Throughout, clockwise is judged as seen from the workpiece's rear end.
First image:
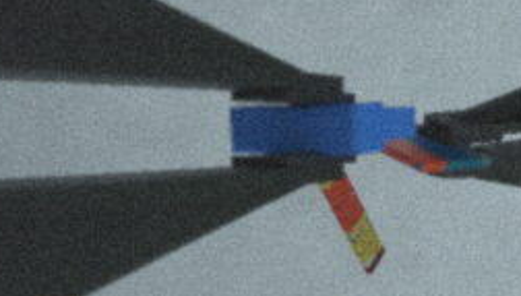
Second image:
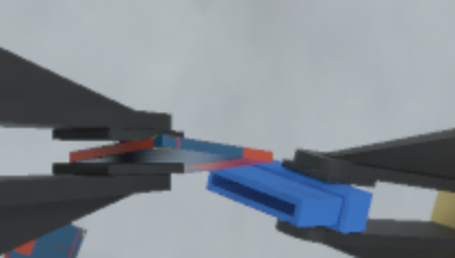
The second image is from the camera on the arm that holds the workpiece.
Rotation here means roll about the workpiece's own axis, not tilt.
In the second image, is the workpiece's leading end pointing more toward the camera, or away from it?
away
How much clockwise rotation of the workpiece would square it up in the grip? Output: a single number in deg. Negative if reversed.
7
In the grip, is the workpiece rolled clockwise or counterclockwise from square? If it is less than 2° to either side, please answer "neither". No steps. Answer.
counterclockwise
